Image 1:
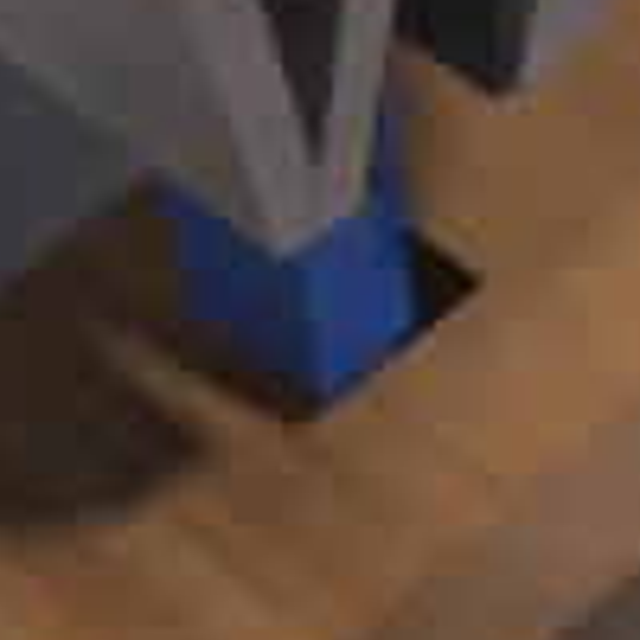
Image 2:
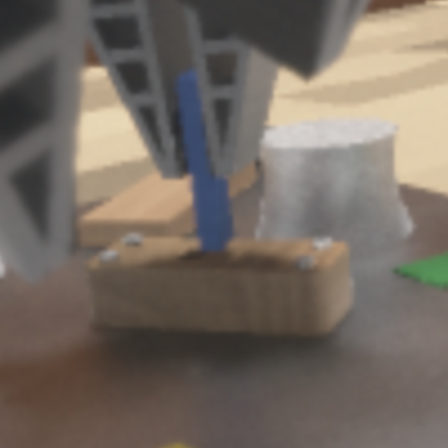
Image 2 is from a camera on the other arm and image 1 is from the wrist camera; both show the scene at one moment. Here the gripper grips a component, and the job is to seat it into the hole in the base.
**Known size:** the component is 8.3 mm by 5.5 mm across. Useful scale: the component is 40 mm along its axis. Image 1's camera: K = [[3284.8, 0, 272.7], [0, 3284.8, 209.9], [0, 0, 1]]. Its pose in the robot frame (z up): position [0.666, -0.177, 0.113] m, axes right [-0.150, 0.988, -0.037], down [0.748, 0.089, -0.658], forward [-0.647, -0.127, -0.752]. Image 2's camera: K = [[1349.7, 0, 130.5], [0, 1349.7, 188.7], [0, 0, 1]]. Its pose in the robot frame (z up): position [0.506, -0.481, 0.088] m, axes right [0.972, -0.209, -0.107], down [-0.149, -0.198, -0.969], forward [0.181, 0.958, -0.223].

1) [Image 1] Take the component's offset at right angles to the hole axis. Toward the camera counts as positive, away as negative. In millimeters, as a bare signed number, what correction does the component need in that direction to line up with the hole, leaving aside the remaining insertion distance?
-4.5
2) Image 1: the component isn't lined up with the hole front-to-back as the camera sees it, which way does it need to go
back, away from the camera
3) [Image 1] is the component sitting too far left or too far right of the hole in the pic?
too far left
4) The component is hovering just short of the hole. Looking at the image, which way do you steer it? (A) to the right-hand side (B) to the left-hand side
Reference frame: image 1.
A
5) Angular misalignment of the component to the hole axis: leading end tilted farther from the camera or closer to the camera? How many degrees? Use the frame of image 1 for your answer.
4° closer
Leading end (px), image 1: [298, 315]
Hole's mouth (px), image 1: [372, 267]
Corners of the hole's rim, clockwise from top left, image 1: [257, 252], [348, 181], [487, 282], [396, 356]
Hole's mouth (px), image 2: [194, 254]
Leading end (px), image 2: [217, 243]
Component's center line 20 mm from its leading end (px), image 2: [206, 160]
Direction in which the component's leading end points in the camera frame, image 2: [0.14, 0.94, 0.31]
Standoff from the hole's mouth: 2.4 mm
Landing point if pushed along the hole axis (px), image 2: [218, 253]
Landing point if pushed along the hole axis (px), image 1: [300, 350]
